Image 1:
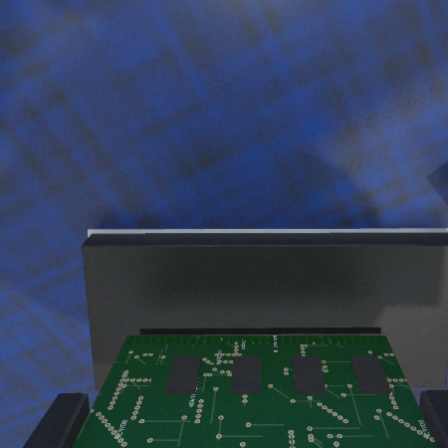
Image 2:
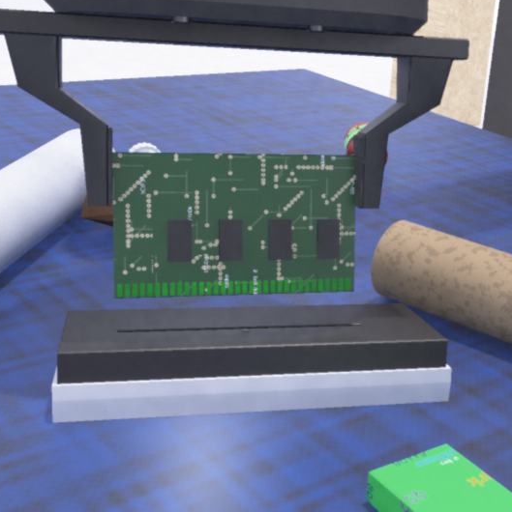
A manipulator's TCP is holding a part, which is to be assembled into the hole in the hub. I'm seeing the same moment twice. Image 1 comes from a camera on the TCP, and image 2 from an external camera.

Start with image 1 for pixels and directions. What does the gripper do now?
Swing the part's rear end 2.8 degrees away from the camera, pivoting on its leading end. Shift the part 1.2 mm right and 4.4 mm away from the camera. Then guide it straight in.
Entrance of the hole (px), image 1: (261, 331)
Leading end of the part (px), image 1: (256, 337)
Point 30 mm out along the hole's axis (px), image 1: (262, 417)
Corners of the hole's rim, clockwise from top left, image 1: (143, 329), (377, 327), (377, 334), (144, 335)
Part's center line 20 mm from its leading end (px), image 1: (256, 391)
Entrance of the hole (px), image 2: (243, 327)
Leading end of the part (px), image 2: (238, 294)
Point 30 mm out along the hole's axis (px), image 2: (245, 223)
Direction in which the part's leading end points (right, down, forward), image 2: [-0.02, 0.99, 0.10]
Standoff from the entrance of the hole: 8.7 mm
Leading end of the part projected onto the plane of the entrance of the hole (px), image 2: (237, 324)
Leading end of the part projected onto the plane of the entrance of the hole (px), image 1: (256, 318)
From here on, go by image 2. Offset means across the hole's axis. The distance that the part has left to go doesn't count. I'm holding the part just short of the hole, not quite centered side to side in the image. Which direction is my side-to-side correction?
Rightward.
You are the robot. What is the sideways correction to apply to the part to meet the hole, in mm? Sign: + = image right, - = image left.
+1.8 mm
